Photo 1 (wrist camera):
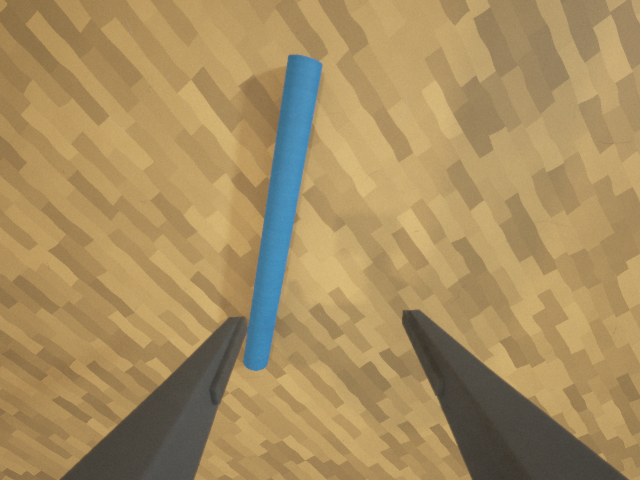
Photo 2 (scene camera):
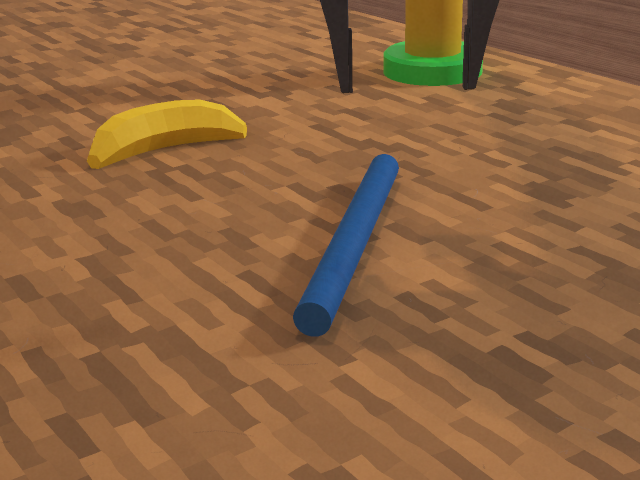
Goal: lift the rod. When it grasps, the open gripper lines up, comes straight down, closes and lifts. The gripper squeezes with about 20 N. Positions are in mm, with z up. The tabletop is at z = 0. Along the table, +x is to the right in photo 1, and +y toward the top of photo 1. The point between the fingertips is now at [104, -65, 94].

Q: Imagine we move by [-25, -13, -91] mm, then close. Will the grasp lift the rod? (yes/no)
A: yes

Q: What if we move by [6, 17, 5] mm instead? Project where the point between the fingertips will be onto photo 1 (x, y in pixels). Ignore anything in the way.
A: [341, 284]

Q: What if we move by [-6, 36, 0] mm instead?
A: [308, 229]

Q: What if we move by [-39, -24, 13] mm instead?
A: [219, 396]

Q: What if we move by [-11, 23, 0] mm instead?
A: [293, 265]

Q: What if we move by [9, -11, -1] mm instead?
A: [346, 340]

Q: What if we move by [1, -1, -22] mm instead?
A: [326, 292]

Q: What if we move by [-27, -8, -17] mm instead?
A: [262, 312]

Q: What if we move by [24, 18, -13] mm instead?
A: [383, 261]
